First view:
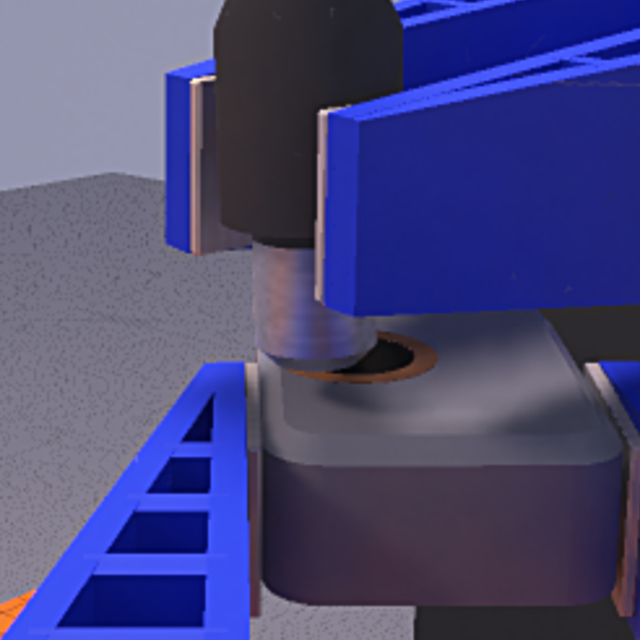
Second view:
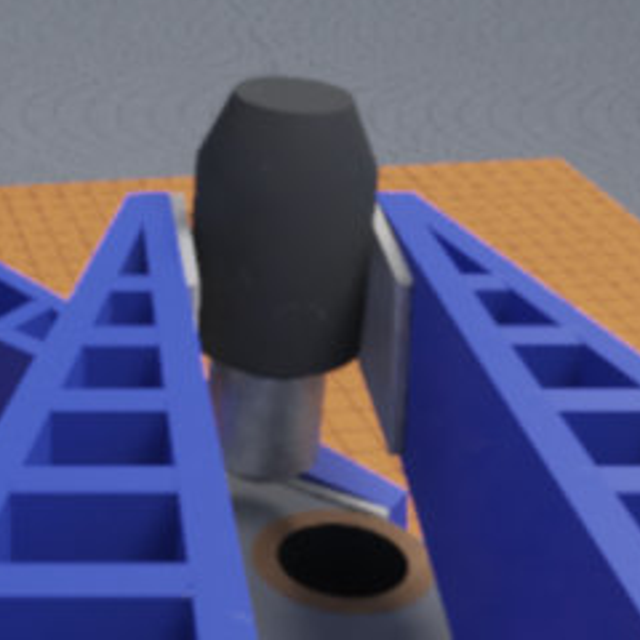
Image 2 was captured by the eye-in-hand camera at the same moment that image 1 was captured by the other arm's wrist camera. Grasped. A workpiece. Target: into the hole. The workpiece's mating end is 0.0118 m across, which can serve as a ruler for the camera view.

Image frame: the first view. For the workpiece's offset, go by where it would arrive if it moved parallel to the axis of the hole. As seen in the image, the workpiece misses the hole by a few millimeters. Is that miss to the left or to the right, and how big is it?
To the left, 3.9 mm
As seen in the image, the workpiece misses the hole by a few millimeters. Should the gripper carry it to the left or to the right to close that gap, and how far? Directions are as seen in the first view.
To the right, 3.9 mm
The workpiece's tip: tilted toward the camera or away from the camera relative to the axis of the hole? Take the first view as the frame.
Toward
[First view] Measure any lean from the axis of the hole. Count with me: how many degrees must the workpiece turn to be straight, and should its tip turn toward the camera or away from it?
2 degrees, away from the camera.
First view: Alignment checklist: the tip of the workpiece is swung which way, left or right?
right
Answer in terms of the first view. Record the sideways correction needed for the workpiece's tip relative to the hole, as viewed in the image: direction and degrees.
Left, 2°
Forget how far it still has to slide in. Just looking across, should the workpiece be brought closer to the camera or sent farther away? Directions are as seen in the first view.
farther away
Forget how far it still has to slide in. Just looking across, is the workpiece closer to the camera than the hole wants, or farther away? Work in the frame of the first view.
closer
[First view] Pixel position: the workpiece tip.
(316, 359)
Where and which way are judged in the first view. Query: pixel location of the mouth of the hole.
(354, 355)
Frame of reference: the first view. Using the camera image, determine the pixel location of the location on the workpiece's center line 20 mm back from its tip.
(311, 155)
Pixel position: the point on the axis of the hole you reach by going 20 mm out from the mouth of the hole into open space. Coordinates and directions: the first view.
(358, 168)
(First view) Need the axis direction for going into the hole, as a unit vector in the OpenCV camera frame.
[0.00, 0.97, 0.22]
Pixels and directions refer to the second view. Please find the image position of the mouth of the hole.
(342, 559)
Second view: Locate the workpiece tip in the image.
(259, 462)
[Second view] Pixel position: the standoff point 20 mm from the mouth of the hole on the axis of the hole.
(352, 367)
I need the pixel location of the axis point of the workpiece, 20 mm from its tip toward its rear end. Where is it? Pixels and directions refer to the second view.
(276, 279)
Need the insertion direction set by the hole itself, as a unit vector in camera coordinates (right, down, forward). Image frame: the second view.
[-0.01, 0.97, 0.24]
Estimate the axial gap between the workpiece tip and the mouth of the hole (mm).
3.8 mm
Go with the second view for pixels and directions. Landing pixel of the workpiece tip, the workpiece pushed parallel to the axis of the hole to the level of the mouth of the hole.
(257, 496)
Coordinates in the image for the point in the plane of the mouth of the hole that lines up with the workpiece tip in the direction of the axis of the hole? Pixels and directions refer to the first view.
(316, 396)
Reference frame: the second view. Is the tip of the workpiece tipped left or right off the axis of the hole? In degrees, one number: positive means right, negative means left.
-3
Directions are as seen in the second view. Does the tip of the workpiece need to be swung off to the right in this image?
Yes.
